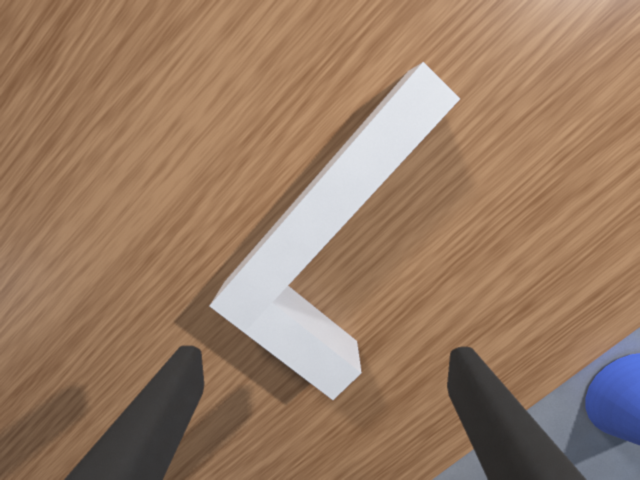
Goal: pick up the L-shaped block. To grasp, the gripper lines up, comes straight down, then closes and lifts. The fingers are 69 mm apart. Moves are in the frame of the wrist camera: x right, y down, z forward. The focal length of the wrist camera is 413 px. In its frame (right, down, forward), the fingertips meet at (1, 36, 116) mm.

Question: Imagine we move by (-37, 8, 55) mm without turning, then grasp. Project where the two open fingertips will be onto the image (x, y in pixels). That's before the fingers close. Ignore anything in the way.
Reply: (151, 345) and (317, 346)

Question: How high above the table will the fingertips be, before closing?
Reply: 34 mm

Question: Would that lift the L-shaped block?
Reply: No.

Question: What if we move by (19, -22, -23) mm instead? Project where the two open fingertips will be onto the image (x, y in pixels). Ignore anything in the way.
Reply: (259, 305) and (565, 306)

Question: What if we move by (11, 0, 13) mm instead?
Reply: (249, 355) and (469, 356)

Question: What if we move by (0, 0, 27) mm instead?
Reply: (224, 344) and (424, 345)

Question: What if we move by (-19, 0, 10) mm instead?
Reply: (149, 358) and (374, 359)

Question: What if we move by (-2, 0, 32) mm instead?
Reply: (222, 340) and (414, 341)

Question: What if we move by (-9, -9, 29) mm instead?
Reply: (200, 316) and (395, 317)

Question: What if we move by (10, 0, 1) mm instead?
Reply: (239, 367) and (482, 368)
